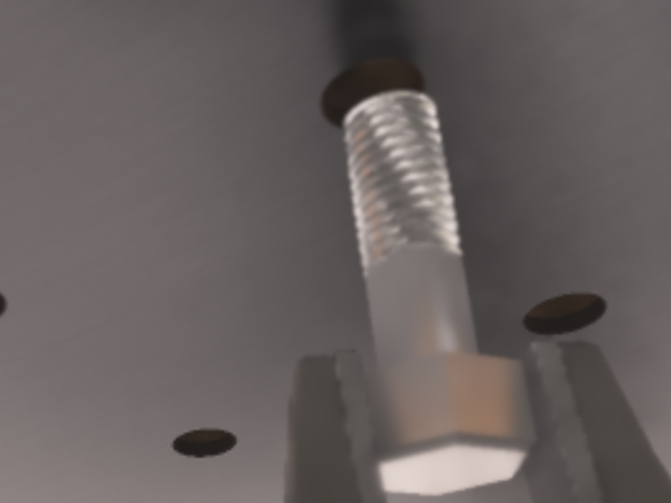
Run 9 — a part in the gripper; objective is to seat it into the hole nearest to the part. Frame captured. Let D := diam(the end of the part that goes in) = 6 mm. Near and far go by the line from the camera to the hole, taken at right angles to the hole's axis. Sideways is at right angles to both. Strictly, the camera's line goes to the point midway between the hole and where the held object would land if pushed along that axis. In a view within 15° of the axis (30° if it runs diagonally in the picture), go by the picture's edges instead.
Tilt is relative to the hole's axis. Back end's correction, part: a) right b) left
a

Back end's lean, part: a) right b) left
b

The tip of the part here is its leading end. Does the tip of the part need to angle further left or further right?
Further left

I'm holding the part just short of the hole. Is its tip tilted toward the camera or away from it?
Toward the camera.

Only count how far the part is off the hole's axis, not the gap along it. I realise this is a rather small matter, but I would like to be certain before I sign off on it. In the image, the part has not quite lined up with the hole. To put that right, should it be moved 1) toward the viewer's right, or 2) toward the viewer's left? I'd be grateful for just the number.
2

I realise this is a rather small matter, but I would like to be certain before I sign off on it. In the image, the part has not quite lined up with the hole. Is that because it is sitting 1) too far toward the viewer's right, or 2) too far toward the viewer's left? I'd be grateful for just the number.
1
